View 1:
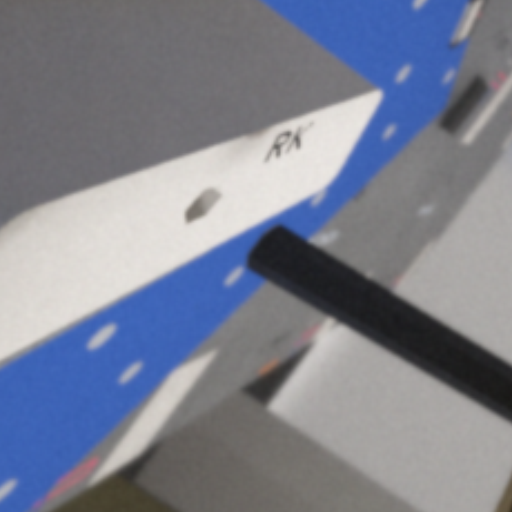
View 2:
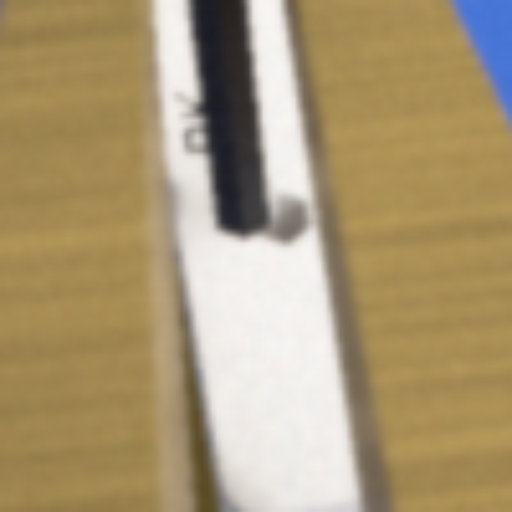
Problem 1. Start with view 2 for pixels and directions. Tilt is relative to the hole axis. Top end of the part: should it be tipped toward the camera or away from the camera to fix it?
toward

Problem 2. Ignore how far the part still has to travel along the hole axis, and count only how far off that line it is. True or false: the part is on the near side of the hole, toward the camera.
True

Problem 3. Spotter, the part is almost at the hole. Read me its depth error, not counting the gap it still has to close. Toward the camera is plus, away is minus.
+6 mm

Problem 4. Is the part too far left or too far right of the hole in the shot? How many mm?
Left, 4 mm
